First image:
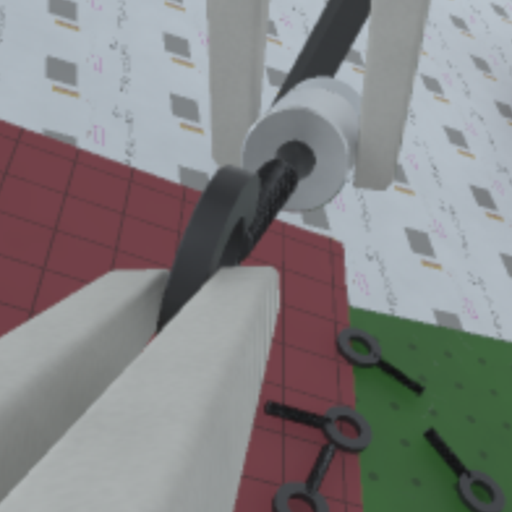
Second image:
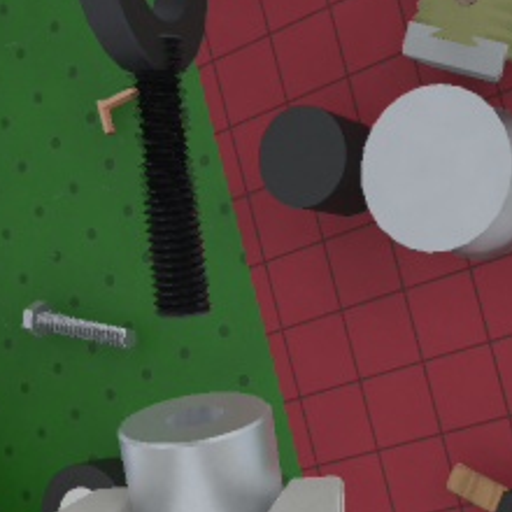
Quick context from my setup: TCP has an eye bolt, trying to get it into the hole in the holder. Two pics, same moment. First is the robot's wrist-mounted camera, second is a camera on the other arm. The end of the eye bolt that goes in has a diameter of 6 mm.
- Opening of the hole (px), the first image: x=295, y=160
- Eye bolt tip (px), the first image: x=278, y=178
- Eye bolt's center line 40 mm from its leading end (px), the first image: x=197, y=279
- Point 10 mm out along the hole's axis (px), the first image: x=284, y=174
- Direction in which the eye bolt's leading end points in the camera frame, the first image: [0.04, -0.24, 0.97]
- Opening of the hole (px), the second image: x=195, y=416
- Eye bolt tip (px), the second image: x=183, y=312
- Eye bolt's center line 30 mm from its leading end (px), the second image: x=150, y=16
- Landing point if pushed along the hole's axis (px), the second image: x=200, y=414
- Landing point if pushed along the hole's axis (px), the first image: x=291, y=161

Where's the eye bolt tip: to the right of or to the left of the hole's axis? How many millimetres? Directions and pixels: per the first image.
Left, 0.6 mm

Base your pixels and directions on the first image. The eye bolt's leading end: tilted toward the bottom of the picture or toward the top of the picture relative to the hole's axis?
Up

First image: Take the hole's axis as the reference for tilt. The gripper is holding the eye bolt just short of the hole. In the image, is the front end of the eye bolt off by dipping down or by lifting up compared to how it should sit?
up

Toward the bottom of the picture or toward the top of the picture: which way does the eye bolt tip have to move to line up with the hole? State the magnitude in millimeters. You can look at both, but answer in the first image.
Up, 0.2 mm

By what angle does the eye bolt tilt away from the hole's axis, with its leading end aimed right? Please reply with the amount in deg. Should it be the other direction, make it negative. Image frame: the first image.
2.6
